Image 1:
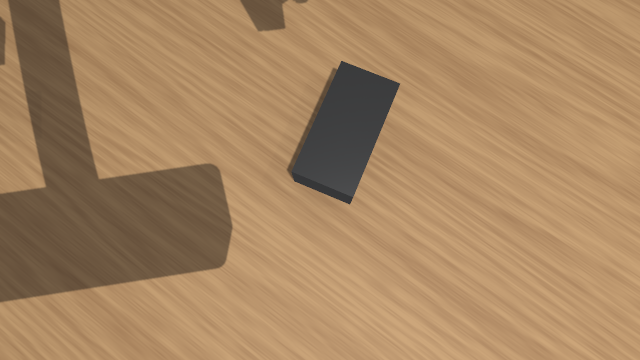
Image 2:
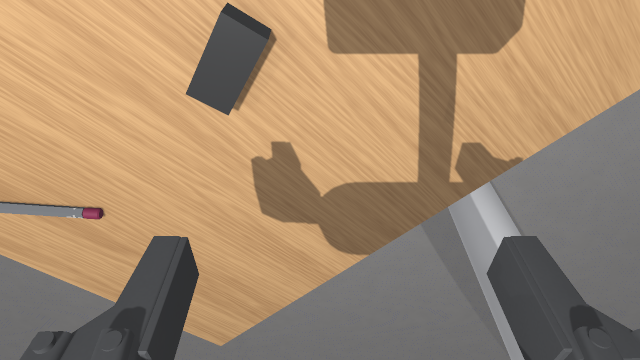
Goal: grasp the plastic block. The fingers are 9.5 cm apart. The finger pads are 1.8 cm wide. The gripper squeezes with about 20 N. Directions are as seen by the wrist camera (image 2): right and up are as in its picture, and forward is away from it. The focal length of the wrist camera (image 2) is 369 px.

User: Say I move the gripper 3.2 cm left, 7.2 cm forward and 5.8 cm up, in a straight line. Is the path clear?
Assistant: Yes.

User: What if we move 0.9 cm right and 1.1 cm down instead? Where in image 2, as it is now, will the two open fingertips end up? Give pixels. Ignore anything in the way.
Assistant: (223, 289) and (523, 289)

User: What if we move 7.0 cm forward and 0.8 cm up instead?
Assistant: (241, 210) and (428, 210)

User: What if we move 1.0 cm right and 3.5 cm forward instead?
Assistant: (248, 237) and (479, 237)

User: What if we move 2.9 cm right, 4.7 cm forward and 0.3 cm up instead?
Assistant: (296, 228) and (509, 228)

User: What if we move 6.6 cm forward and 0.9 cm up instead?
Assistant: (239, 210) and (431, 210)
